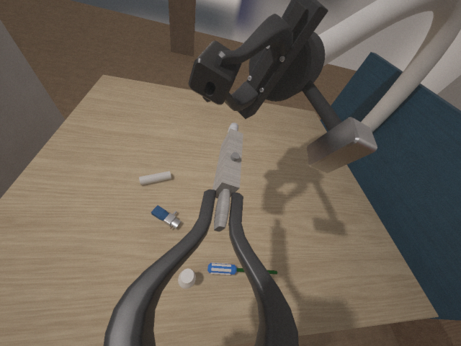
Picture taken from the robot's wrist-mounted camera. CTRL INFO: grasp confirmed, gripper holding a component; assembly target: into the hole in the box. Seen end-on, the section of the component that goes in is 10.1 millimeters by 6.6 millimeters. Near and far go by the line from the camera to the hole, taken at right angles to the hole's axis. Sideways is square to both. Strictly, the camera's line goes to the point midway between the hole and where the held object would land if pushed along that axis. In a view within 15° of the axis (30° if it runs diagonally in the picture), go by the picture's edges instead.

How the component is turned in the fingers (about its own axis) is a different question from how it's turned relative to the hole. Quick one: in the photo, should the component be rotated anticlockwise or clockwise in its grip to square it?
It should be rotated anticlockwise in its grip.
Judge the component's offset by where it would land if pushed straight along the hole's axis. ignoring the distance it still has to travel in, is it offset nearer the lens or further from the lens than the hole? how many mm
further from the lens, 18.9 mm
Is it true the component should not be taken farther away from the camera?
Yes
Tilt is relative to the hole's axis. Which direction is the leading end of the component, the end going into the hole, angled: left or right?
left
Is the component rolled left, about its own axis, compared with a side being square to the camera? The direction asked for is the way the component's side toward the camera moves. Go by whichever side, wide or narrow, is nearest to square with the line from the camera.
No
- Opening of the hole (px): (209, 89)
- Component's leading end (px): (233, 127)
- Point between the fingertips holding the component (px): (224, 192)
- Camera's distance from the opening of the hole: 13.3 cm
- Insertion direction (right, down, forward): [0.20, -0.76, 0.62]
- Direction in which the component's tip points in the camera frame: [0.10, -0.81, 0.58]
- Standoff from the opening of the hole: 1.8 mm
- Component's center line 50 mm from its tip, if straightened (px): (218, 175)
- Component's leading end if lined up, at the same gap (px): (209, 90)
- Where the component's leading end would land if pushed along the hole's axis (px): (233, 126)
